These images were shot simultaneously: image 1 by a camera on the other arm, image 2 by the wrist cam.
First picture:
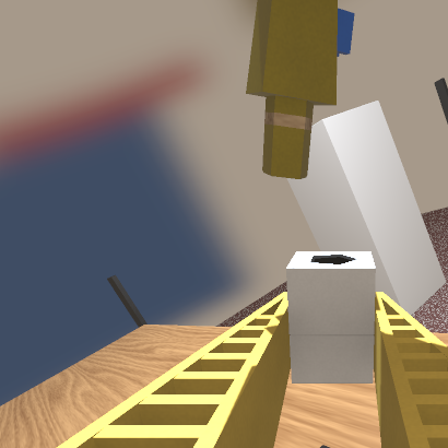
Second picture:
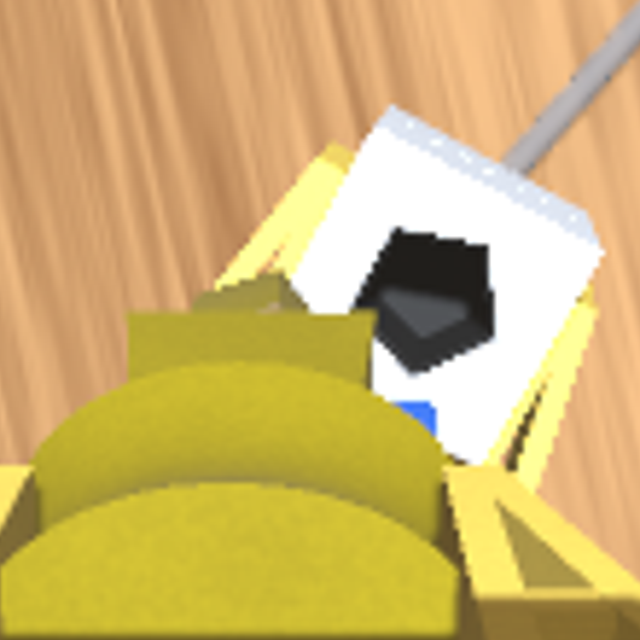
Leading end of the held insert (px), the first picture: [285, 175]
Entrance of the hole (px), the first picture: [332, 259]
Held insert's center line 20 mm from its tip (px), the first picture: [290, 97]
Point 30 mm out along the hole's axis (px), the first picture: [331, 158]
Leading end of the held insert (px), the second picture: [257, 336]
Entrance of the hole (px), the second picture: [427, 300]
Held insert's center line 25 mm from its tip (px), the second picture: [250, 425]
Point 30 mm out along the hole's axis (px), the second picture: [417, 350]
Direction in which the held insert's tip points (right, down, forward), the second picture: [-0.01, -0.37, 0.93]
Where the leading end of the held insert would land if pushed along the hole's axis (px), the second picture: [284, 295]
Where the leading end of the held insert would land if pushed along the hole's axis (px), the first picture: [289, 263]

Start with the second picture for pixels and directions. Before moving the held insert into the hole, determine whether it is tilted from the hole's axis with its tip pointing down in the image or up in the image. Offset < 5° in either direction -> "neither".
Up

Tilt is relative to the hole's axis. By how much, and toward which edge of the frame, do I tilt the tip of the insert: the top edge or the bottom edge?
7° toward the bottom edge

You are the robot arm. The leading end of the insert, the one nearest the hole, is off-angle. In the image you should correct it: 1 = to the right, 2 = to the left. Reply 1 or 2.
1

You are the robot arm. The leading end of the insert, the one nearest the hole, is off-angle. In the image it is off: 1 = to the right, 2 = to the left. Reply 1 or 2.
2

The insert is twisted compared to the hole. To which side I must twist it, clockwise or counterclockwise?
Clockwise

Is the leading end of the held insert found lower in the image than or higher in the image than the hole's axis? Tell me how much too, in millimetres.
0.3 mm higher

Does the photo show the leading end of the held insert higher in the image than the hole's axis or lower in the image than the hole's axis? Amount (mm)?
0.3 mm higher
